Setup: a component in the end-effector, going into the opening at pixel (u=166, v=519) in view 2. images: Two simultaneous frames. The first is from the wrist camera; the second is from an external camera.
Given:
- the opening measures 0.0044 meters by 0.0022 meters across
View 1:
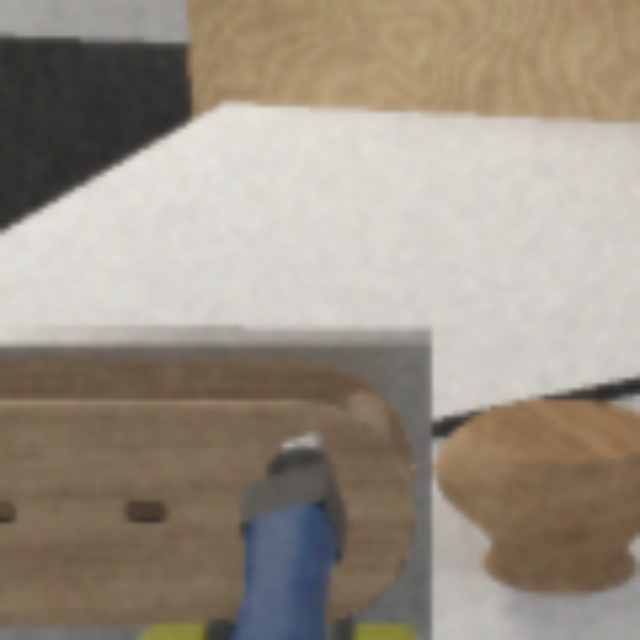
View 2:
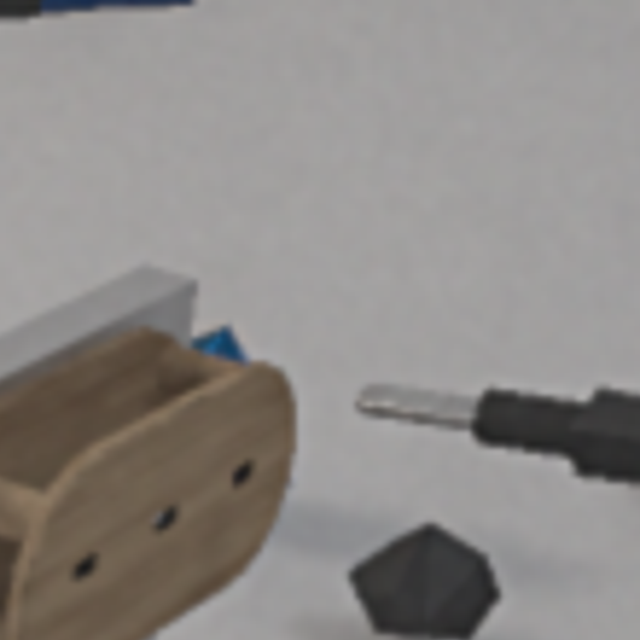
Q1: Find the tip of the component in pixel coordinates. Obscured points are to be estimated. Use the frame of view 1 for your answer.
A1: (303, 445)
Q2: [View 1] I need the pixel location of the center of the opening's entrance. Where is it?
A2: (146, 511)
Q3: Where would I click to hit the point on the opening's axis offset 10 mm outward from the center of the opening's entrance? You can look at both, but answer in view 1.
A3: (134, 550)
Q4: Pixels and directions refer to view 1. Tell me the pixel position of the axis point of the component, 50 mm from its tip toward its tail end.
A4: (285, 595)
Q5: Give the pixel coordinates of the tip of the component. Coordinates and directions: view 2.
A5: (361, 397)
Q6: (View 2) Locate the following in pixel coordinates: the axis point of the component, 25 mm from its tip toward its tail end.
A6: (605, 434)
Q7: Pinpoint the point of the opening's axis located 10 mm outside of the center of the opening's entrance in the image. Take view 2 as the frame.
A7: (257, 549)
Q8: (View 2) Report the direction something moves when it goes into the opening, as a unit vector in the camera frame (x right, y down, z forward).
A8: [-0.82, -0.28, 0.51]
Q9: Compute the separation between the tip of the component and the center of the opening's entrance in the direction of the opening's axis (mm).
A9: 11.0 mm
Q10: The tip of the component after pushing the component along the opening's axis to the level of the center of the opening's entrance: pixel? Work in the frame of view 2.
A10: (262, 367)
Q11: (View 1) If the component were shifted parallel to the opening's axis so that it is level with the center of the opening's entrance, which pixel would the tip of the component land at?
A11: (308, 407)
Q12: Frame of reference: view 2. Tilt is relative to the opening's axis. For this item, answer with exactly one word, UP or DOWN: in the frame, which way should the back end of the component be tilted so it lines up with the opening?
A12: DOWN
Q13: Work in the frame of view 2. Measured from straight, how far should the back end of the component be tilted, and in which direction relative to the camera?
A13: 2°, away from the camera
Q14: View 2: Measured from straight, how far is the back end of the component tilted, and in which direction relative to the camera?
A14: 2°, toward the camera
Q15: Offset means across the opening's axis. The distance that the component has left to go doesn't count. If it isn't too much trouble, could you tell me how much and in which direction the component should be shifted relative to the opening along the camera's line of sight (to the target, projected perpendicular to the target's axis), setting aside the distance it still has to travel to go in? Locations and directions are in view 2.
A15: 10.5 mm toward the camera
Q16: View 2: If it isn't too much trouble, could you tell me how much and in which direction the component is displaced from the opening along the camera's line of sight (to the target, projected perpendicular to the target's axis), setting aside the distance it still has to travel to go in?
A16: 10.5 mm away from the camera
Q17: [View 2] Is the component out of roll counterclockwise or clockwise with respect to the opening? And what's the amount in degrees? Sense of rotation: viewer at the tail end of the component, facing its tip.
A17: Unclear from this view: probably between 2° counterclockwise and 35° counterclockwise. I'd look again from closer, or from another side.
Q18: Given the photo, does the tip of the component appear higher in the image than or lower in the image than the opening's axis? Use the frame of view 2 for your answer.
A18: Higher
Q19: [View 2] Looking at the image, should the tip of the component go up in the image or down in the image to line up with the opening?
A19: Down
